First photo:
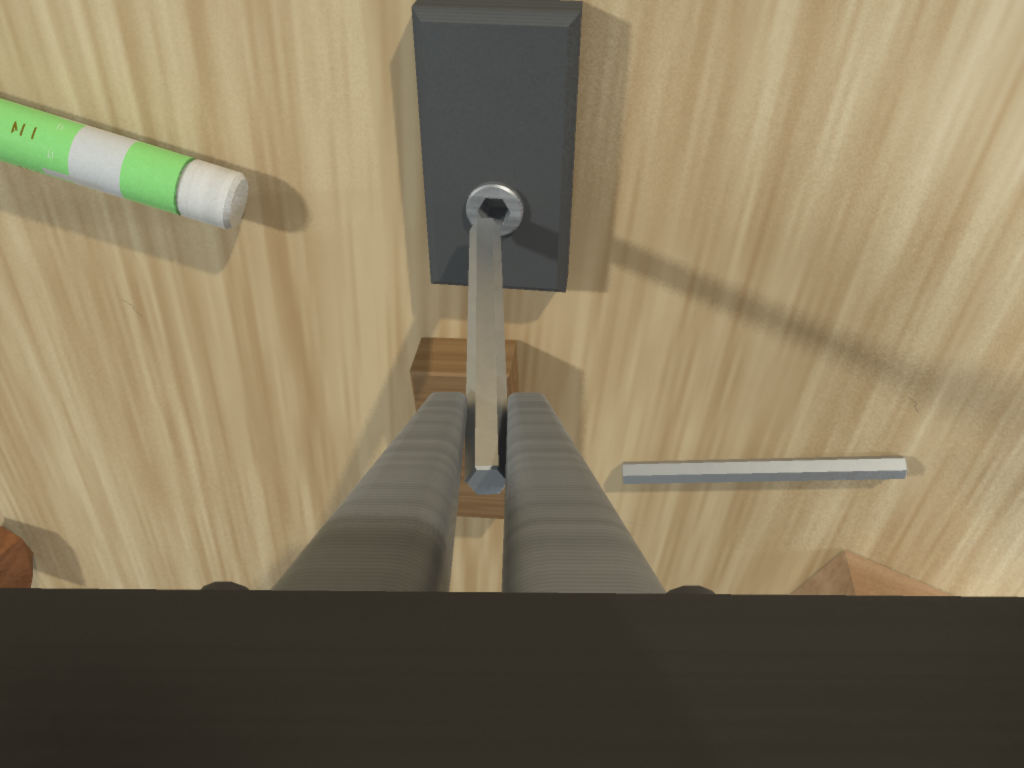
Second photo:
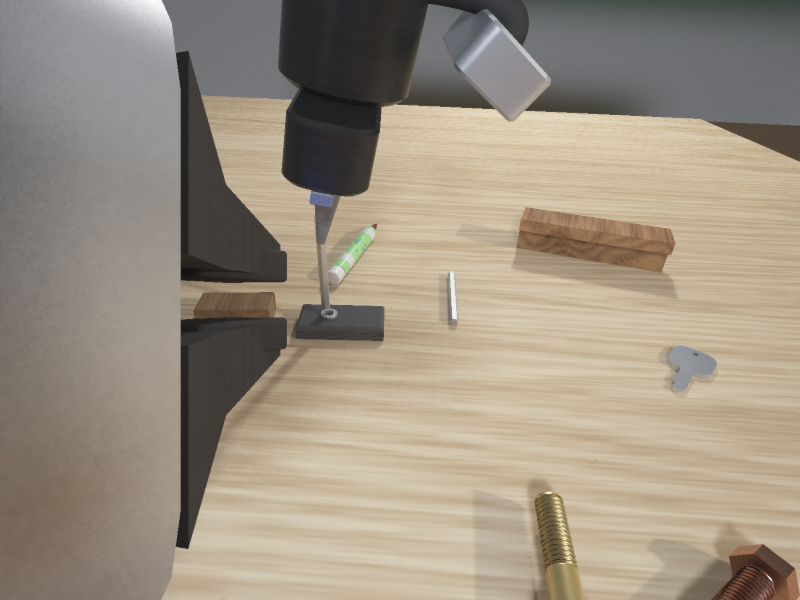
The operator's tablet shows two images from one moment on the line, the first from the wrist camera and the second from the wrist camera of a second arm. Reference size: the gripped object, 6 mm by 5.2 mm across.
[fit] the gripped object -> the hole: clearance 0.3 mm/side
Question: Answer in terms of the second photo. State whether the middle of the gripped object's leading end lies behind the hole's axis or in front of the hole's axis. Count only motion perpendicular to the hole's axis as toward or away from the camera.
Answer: Behind
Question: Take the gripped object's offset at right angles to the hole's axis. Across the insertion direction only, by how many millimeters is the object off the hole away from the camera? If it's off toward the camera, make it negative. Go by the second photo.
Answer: +1.6 mm
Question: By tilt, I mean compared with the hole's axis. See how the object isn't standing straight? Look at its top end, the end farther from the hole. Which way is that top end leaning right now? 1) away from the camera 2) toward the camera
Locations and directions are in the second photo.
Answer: 2
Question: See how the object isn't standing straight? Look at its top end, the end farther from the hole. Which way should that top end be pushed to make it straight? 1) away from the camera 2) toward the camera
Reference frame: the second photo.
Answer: 1
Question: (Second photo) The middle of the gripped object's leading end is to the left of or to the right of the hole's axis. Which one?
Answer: Left
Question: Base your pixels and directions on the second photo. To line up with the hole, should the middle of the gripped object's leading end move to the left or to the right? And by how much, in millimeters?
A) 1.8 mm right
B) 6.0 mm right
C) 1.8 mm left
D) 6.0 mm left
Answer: A
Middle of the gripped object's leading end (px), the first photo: [485, 229]
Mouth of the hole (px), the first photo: [493, 212]
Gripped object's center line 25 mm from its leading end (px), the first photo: [485, 298]
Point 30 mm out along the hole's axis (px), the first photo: [469, 294]
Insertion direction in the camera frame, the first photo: [0.12, -0.62, 0.77]
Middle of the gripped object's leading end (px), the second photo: [325, 307]
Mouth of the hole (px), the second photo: [328, 312]
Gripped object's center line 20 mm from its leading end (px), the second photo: [324, 283]
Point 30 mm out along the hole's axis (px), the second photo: [326, 272]
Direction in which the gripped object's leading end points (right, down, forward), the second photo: [-0.04, 0.76, 0.65]
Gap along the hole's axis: 3.6 mm
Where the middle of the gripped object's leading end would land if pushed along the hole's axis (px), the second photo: [326, 311]
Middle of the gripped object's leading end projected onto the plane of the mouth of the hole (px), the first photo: [487, 220]
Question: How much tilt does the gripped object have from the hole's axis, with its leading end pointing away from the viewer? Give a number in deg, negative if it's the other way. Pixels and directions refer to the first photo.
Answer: 3
